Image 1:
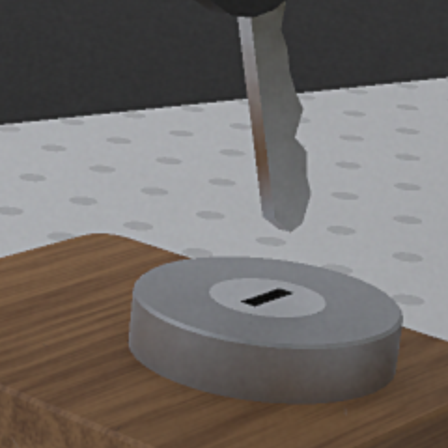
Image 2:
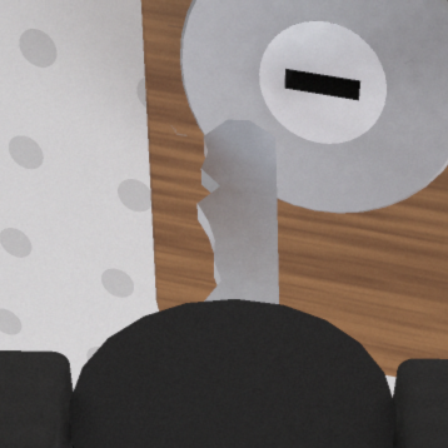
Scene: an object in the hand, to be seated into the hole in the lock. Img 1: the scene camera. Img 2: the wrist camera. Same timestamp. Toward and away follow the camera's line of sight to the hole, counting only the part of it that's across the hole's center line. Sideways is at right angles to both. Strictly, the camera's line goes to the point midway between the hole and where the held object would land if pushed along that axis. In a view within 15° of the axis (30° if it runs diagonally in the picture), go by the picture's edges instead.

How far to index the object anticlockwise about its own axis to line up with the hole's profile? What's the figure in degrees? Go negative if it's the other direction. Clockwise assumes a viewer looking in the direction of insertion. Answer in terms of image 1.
+1
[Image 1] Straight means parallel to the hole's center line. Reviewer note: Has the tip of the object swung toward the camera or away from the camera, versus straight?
The tip has swung 12° away from the camera.
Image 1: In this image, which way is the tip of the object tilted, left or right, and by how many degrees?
Right, 12 degrees
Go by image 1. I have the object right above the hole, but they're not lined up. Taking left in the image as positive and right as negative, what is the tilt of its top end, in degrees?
12°
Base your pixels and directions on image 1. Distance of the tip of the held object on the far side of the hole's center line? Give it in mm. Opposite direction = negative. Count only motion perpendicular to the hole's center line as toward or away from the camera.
+7.2
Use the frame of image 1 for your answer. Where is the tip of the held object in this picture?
[290, 226]
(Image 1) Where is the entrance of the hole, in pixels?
[267, 297]
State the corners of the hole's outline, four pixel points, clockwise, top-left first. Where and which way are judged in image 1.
[239, 301], [279, 288], [295, 293], [254, 307]
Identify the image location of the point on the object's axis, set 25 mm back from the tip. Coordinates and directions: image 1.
[268, 33]
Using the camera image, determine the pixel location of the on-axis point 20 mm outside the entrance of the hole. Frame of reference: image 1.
[286, 132]
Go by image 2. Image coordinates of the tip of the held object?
[238, 127]
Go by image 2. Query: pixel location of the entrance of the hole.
[322, 84]
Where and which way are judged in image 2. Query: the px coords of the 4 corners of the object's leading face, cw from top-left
[227, 119], [249, 120], [249, 135], [227, 135]
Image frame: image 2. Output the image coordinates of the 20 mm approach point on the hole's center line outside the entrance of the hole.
[268, 186]
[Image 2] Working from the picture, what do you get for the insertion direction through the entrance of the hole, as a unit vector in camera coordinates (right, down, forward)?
[0.29, -0.68, 0.68]
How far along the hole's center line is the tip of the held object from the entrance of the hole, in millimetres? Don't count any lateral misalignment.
6.8 mm
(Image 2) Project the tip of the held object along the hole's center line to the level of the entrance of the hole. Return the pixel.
[257, 95]
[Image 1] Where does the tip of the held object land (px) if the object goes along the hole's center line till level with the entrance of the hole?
[284, 280]
